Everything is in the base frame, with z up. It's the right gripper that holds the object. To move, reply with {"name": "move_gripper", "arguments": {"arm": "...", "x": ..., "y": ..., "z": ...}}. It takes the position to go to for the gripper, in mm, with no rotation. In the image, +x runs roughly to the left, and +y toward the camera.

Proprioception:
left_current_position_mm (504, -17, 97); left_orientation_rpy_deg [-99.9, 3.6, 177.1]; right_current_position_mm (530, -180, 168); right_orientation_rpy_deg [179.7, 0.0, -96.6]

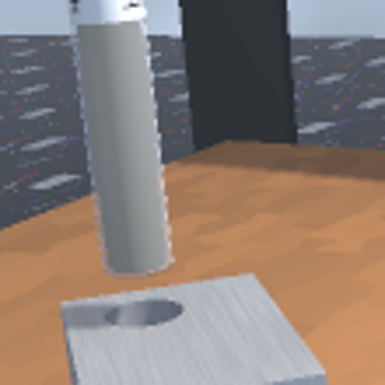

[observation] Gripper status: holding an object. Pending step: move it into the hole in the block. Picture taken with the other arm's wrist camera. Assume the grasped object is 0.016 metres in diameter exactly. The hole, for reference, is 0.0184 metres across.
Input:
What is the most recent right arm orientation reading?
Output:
[179.7, 0.0, -96.6]
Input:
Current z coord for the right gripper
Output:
168 mm
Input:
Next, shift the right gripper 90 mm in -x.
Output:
{"name": "move_gripper", "arguments": {"arm": "right", "x": 440, "y": -180, "z": 168}}
